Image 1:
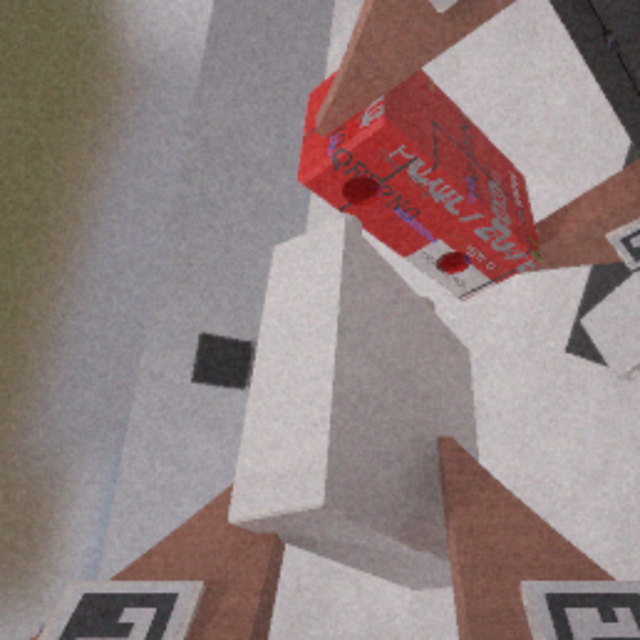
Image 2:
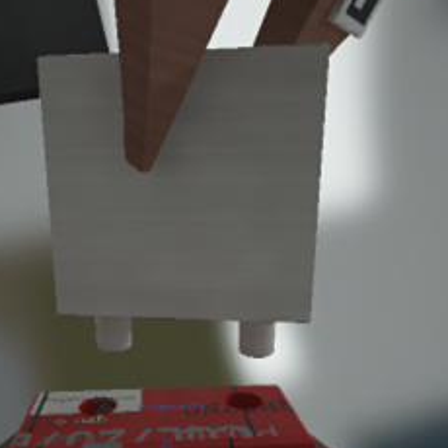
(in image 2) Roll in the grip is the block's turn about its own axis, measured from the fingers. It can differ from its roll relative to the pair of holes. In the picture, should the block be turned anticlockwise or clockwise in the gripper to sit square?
clockwise

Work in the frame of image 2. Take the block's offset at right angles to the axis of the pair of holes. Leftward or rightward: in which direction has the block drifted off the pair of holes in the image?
Rightward

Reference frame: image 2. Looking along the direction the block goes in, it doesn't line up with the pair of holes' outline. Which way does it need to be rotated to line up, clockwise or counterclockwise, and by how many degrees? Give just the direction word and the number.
counterclockwise 11

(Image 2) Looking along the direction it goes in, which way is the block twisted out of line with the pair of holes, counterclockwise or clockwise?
It's twisted 11° clockwise out of line.

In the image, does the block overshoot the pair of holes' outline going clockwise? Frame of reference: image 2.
Yes.

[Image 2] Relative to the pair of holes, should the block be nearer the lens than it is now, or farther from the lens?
Nearer

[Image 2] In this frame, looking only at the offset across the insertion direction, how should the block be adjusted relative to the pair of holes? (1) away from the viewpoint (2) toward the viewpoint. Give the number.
2

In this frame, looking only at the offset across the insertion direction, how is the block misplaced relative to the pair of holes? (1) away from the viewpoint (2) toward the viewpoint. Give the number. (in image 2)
1
